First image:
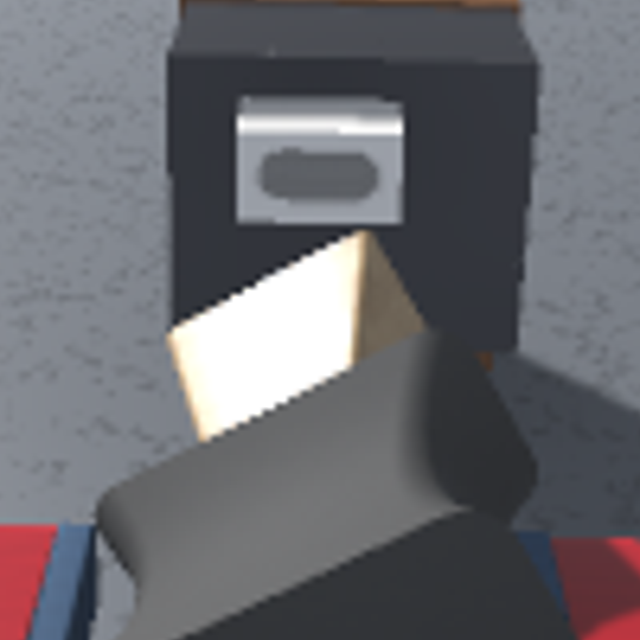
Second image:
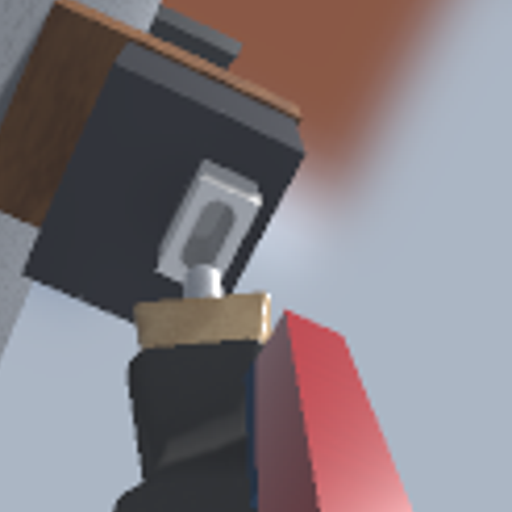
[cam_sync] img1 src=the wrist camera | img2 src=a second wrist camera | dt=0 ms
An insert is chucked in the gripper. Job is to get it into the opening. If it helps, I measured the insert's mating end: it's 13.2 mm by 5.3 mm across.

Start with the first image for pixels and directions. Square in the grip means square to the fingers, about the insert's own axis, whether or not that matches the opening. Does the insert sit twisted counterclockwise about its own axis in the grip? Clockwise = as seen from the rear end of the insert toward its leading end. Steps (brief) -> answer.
Across its leading end, its midline runs from (259, 311) to (372, 252)
Square in the fingers, that would run from (251, 280) to (380, 283)
So it's rolled about 31° counterclockwise
=> yes

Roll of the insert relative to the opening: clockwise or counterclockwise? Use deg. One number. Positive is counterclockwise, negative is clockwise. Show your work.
Across its leading end, its midline runs from (259, 311) to (372, 252)
Matched to the opening, that would run from (251, 280) to (380, 283)
So it's rolled about 31° counterclockwise
=> +31

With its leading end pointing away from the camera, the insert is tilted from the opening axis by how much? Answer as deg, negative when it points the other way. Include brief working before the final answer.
If it were straight, the insert would be seen about 24° from end-on
It's seen about 22° from end-on
Its rear end leans 24 - 22 = 2° closer to the camera, so its leading end points farther from the camera
=> +2

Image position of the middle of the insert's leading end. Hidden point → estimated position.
(315, 281)

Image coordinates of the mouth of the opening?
(318, 178)

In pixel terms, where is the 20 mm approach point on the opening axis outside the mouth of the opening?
(317, 246)

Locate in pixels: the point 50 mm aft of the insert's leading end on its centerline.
(314, 573)

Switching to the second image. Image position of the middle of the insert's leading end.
(204, 304)

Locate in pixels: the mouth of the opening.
(207, 238)

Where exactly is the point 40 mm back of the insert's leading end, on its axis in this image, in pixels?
(212, 462)

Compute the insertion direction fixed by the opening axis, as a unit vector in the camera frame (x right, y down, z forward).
[-0.04, -0.43, 0.90]

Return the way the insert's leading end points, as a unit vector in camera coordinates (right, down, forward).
[-0.07, -0.45, 0.89]

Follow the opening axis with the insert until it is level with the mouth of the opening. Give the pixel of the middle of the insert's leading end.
(207, 237)

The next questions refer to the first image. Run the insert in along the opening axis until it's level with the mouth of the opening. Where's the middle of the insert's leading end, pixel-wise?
(317, 178)
